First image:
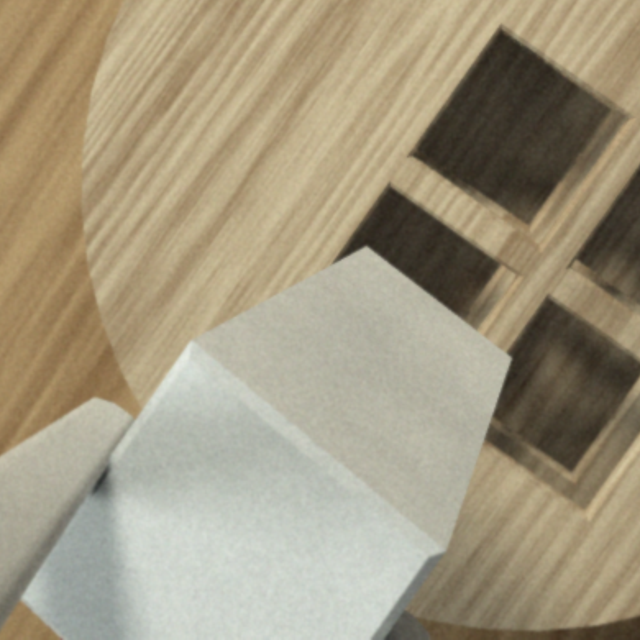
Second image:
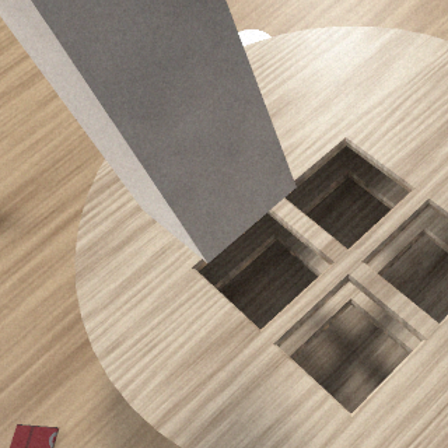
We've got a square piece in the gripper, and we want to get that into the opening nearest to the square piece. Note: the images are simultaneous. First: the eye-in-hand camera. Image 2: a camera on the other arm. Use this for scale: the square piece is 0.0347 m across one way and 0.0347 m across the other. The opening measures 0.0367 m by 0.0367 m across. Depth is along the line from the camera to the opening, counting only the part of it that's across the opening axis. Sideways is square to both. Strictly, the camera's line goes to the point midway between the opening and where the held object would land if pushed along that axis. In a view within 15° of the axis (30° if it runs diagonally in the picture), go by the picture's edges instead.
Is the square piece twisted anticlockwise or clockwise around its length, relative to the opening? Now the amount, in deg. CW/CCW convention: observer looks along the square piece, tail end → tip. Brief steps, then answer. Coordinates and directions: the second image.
Across its tip, its midline runs from (178, 235) to (258, 169)
Matched to the opening, that would run from (178, 235) to (258, 169)
So it's rolled about 0°
So: 0°
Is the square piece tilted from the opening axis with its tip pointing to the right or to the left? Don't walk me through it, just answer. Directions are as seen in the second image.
Right
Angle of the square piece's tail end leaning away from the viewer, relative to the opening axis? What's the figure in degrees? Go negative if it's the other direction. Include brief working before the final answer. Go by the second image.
Tip at (219, 201)
50 mm back along its center line: (133, 46)
If it were straight, that would be at (160, 64)
The difference has a component of 29.0 px away from the viewer
At about 3.19 px/mm, that's 29.0 / 3.19 = 9.1 mm
Its tail end leans asin(9.1 / 50) = 10° that way, so its tip points toward the viewer
So: 10
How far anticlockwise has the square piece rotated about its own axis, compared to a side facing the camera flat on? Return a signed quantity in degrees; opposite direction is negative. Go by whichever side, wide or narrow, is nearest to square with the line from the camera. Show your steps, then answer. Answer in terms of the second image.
Across its tip, its midline runs from (178, 235) to (258, 169)
Square to the camera, that would run from (171, 226) to (266, 177)
So it's rolled about 18° anticlockwise
So: 18
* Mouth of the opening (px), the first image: (409, 295)
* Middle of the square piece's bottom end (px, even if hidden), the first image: (387, 372)
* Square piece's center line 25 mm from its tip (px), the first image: (361, 404)
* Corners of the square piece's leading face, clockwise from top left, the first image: (369, 254), (503, 357), (406, 494), (276, 386)
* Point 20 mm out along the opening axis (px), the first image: (409, 320)
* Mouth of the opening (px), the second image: (263, 265)
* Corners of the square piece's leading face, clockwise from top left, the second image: (149, 211), (227, 149), (292, 190), (210, 261)
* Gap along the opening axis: 43.4 mm
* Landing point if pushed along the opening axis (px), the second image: (249, 271)
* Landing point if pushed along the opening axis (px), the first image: (390, 309)
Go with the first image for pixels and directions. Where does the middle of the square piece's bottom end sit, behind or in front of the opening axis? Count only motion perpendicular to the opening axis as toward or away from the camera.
Behind
